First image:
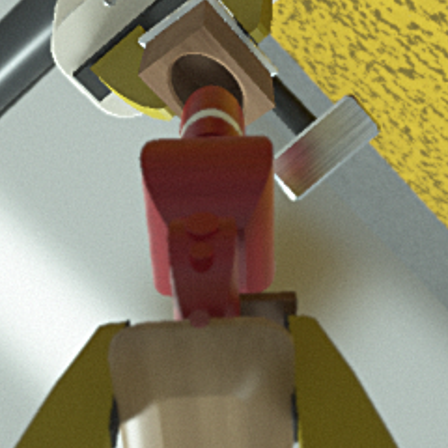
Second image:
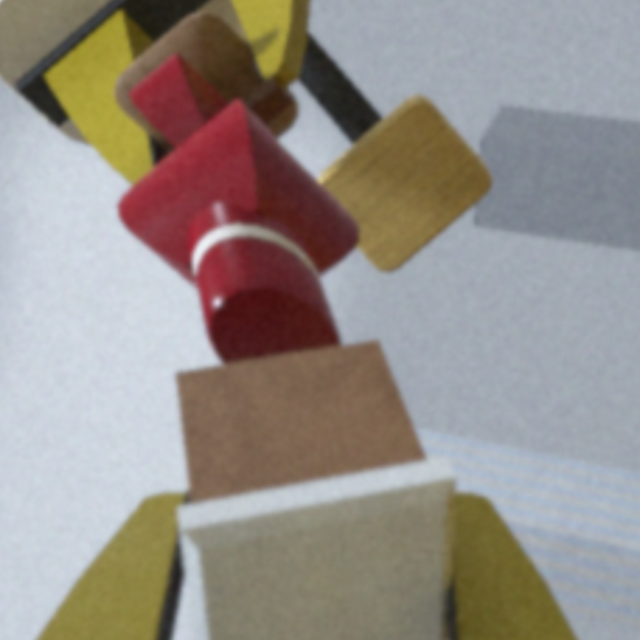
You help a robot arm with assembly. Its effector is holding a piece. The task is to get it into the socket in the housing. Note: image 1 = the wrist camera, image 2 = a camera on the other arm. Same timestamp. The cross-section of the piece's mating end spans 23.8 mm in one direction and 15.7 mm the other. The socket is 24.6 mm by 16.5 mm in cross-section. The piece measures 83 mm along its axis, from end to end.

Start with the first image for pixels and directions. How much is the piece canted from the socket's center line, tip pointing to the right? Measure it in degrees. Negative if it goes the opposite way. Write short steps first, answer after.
Tip at (212, 125)
50 mm back along its center line: (209, 270)
If it were straight, that would be at (208, 268)
The difference has a component of 0.4 px to the right
At about 5.46 px/mm, that's 0.4 / 5.46 = 0.1 mm
Its back end leans asin(0.1 / 50) = 0° that way
=> 0
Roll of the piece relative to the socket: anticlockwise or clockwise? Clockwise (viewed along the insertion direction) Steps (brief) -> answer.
Across its tip, its midline runs from (182, 126) to (243, 124)
Matched to the socket, that would run from (189, 141) to (236, 109)
So it's rolled about 37° clockwise
=> Clockwise
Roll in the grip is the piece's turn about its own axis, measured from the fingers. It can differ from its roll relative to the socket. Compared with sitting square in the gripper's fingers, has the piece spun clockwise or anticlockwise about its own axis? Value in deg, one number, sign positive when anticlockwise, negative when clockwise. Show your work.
Across its tip, its midline runs from (182, 126) to (243, 124)
Square in the fingers, that would run from (182, 126) to (243, 124)
So it's rolled about 0°
=> 0
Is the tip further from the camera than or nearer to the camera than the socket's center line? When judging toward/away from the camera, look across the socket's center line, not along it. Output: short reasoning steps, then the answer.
The first image: tip at (212, 125), socket at (207, 91)
The second image: tip at (277, 345), socket at (284, 459)
Let g be the gap along the axis, d the offset away from the first image's camera, and s the offset to the right in the first image
s ≈ 1.8 mm
In the first image it looks 8.4 mm out along the axis: 0.48 g + 0.88 d - 0.01 s = 8.4
In the second image it looks 14.8 mm out along the axis: 0.7 g + 0.59 d + 0.39 s = 14.8
Solving: g = 22.4 mm, d = -2.6 mm
=> Nearer
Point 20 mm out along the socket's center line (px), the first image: (205, 129)
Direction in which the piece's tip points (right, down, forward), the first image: [-0.02, -0.47, 0.88]
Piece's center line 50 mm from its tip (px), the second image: (228, 168)
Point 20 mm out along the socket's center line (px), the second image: (258, 354)
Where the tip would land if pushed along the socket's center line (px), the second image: (309, 459)
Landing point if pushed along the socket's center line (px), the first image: (214, 83)
